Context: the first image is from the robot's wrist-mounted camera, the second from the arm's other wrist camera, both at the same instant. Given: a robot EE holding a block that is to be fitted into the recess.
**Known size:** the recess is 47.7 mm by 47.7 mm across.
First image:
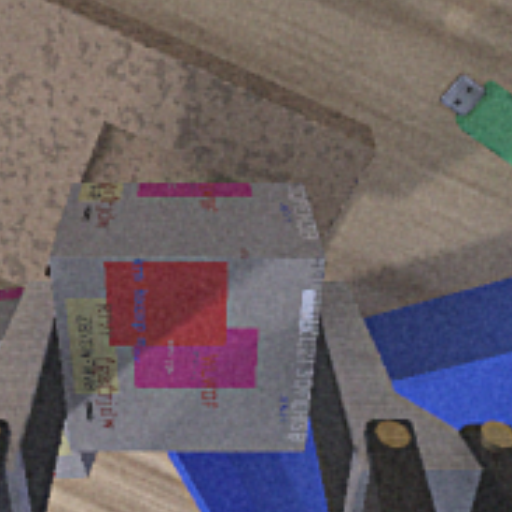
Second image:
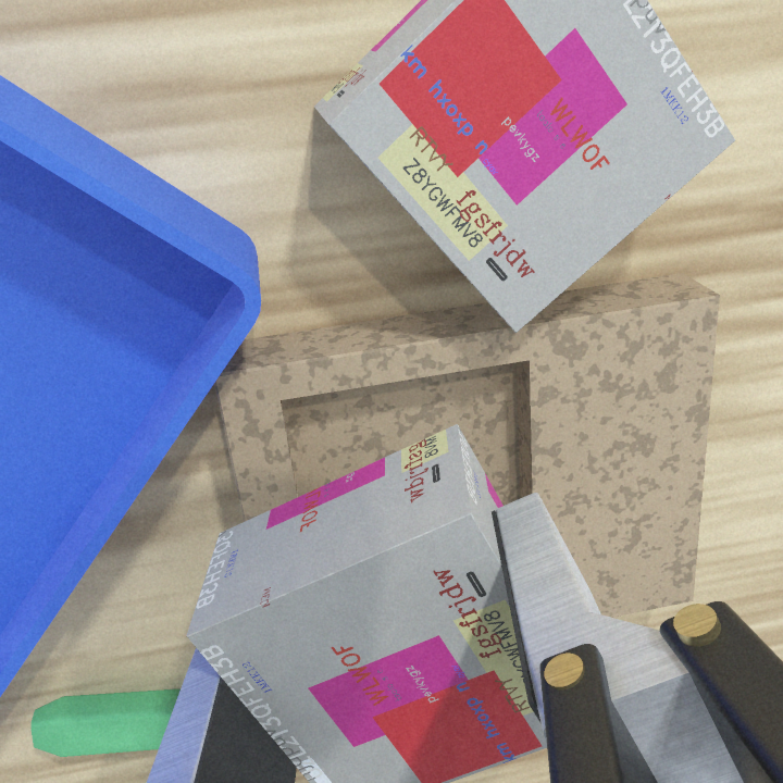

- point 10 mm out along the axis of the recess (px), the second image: [427, 514]
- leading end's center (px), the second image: [398, 576]

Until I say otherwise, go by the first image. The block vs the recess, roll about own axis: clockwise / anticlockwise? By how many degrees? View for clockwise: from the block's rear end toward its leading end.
22.5 degrees anticlockwise

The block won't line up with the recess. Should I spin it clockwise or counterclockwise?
Spin it 22.5° clockwise.
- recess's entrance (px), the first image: [160, 241]

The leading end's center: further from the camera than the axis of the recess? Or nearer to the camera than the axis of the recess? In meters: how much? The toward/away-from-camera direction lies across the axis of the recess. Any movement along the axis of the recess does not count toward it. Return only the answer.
0.0056 m nearer

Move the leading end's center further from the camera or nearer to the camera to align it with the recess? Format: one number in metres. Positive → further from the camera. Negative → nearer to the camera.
0.0056
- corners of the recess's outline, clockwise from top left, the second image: [280, 400], [529, 360], [533, 560], [315, 602]
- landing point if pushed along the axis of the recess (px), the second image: [382, 521]
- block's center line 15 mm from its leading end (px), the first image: [187, 322]
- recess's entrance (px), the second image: [417, 487]
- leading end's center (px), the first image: [187, 275]

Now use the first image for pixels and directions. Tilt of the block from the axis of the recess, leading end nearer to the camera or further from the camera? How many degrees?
1.3 degrees nearer
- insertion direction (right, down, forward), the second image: [-0.17, -0.42, 0.89]
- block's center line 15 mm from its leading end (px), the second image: [398, 634]

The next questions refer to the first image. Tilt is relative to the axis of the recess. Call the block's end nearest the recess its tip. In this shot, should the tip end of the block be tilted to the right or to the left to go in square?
It should be tilted to the right.

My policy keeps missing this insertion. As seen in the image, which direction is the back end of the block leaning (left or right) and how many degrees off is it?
Right, 9.7 degrees
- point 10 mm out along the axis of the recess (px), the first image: [151, 263]
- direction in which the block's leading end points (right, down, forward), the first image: [0.00, -0.44, 0.90]
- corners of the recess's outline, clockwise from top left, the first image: [104, 120], [289, 205], [209, 349], [44, 274]
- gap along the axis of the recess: 0.0180 m
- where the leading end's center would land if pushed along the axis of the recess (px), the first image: [199, 234]

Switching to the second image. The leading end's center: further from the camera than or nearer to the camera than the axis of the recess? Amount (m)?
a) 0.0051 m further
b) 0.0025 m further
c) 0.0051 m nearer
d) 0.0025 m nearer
a
